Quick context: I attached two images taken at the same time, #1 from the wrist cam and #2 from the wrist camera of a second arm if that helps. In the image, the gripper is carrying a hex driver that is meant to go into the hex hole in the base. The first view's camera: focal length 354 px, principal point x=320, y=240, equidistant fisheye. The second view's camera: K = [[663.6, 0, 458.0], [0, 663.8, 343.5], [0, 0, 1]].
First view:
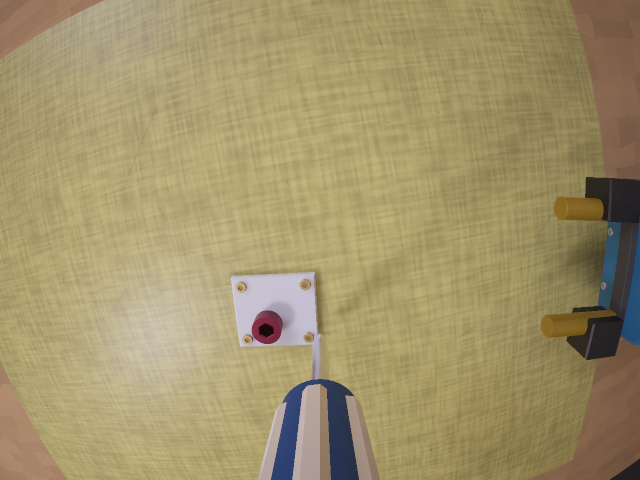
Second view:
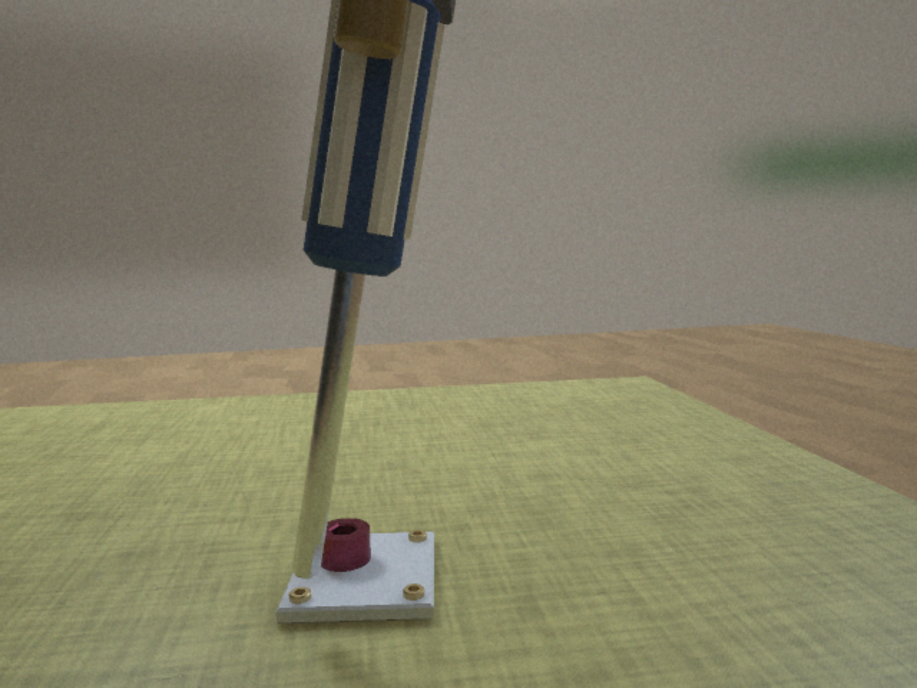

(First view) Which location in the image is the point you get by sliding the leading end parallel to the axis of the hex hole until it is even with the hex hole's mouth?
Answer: x=320, y=339
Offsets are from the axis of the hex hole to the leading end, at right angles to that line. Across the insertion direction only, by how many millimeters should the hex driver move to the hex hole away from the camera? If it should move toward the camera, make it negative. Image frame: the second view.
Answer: +26.9 mm
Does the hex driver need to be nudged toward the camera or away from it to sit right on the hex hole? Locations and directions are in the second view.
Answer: Away from it
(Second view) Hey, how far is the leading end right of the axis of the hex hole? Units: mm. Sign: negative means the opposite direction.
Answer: -11.4
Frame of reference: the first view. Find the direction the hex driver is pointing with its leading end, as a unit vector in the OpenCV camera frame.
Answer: [0.00, 0.00, 1.00]
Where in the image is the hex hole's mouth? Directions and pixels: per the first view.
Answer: x=266, y=330
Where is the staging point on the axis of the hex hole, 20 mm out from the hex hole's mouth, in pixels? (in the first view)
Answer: x=261, y=348
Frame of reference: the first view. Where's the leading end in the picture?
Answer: x=320, y=339
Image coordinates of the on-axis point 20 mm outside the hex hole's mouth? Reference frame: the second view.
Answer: x=341, y=467
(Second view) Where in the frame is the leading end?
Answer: x=305, y=573
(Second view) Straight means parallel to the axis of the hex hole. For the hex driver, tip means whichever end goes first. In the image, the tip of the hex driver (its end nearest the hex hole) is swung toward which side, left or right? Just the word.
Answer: left
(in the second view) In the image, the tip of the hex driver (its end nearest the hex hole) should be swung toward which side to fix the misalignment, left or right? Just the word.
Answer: right
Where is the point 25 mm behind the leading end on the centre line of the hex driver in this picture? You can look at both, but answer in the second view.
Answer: x=318, y=485
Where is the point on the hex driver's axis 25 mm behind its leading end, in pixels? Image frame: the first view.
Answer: x=320, y=354
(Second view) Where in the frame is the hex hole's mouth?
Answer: x=343, y=528
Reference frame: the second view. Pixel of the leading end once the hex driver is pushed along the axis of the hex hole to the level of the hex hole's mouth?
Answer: x=305, y=575
